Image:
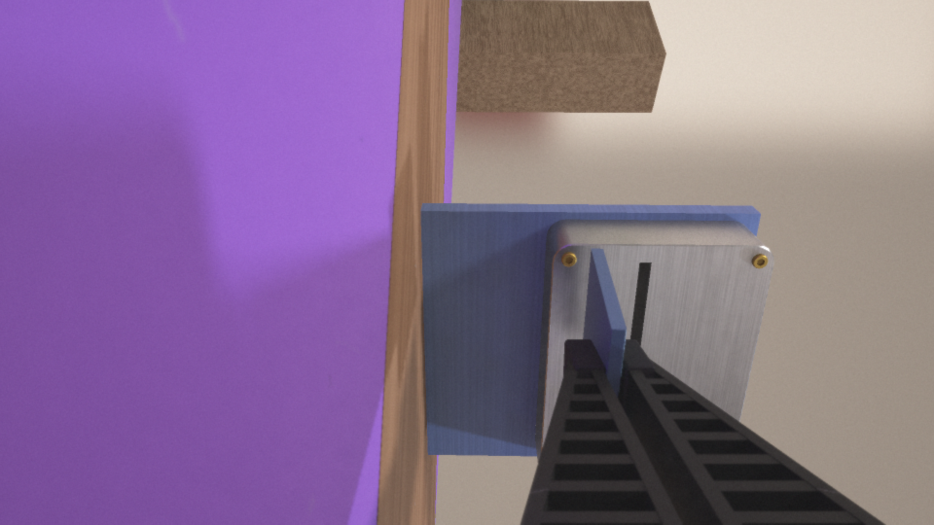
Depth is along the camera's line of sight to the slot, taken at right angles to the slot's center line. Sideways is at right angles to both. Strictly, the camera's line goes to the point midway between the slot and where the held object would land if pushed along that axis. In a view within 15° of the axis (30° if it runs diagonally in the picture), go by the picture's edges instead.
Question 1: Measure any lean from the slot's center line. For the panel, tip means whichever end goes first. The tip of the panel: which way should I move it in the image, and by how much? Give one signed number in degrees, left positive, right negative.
3°
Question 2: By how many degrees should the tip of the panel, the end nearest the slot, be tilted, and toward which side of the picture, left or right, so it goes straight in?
3° to the left
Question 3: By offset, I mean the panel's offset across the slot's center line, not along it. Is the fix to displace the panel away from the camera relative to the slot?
Yes
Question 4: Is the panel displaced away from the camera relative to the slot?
No
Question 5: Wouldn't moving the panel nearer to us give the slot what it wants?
No
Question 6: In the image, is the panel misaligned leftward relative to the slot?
Yes
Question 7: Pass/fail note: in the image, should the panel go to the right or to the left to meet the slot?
To the right
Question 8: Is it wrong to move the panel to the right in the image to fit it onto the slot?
No
